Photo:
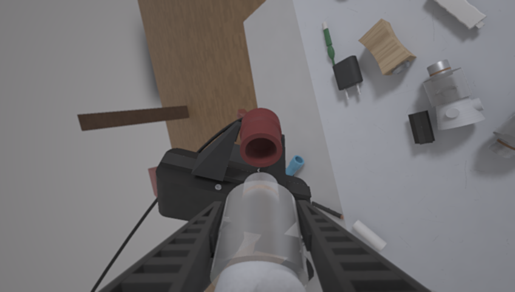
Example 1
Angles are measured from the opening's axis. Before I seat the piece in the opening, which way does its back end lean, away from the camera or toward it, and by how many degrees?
Toward the camera, by 3 degrees.
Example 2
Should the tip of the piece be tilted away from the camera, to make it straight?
No
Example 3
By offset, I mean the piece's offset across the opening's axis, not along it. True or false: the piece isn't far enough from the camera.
False
